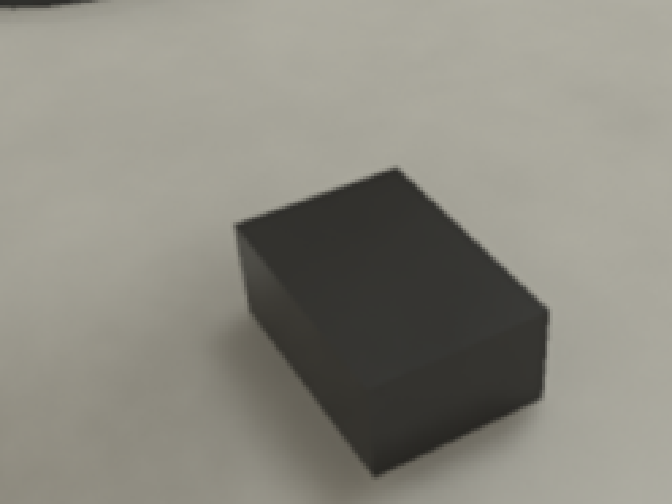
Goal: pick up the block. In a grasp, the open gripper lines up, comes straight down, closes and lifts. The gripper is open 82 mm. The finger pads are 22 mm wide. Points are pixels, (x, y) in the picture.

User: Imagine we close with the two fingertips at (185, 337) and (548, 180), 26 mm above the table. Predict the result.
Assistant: The fingers miss it, and close on air.
